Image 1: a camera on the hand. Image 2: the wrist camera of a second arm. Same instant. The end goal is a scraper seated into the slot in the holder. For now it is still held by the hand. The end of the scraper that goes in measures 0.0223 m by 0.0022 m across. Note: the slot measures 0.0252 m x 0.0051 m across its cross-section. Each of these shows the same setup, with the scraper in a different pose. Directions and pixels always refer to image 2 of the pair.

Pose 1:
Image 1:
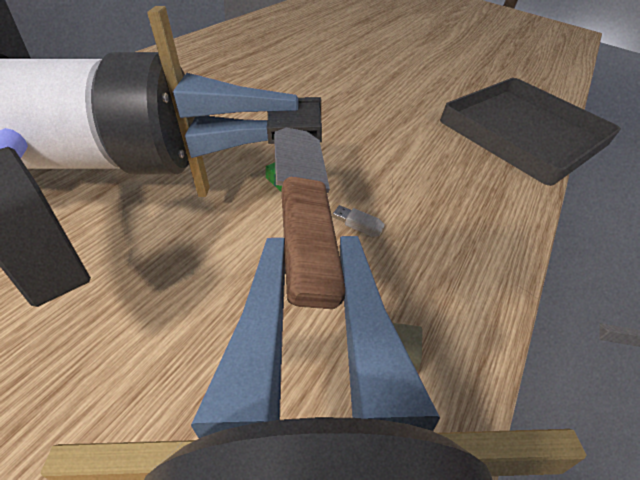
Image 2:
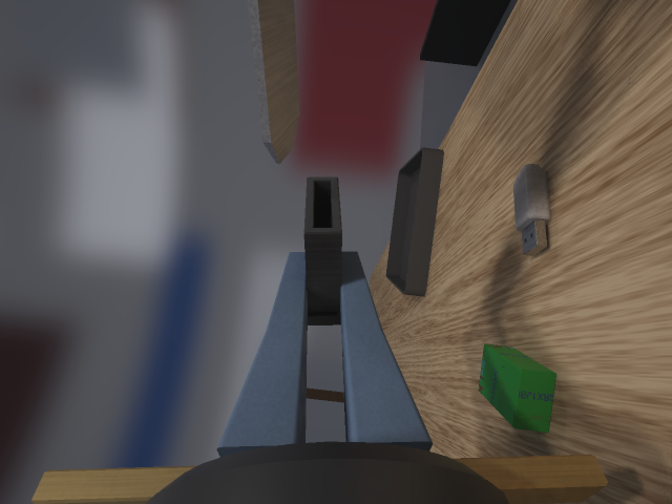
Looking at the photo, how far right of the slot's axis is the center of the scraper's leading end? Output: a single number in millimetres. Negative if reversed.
-10.1
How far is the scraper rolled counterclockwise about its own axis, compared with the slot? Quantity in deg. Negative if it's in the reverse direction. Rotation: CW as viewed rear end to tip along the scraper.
-15
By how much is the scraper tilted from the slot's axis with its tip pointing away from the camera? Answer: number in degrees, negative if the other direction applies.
-3
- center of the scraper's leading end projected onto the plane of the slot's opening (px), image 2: (288,200)

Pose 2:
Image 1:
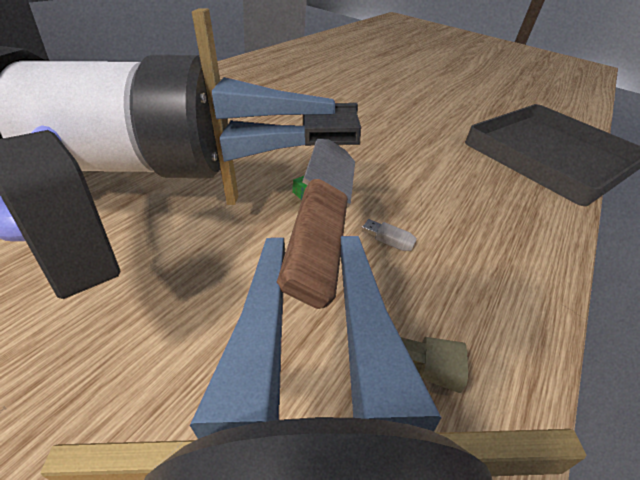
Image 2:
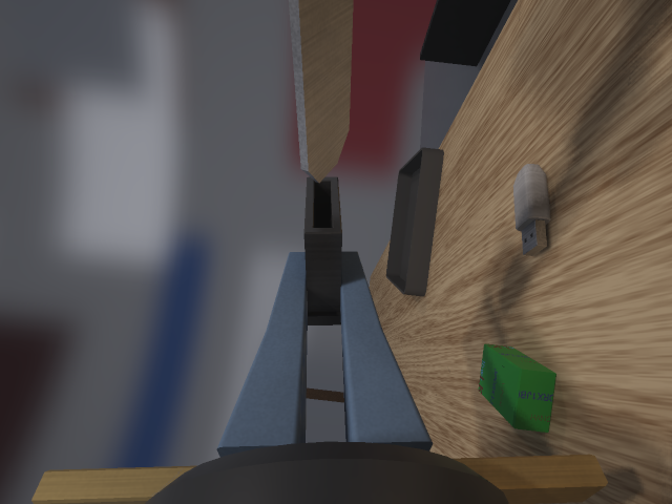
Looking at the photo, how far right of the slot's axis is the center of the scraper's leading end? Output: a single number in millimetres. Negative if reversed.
1.2
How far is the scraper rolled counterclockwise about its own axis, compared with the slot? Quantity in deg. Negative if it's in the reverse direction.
-30
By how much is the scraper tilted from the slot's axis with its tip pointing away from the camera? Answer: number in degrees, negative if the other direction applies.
9
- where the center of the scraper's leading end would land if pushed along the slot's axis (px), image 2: (327,198)
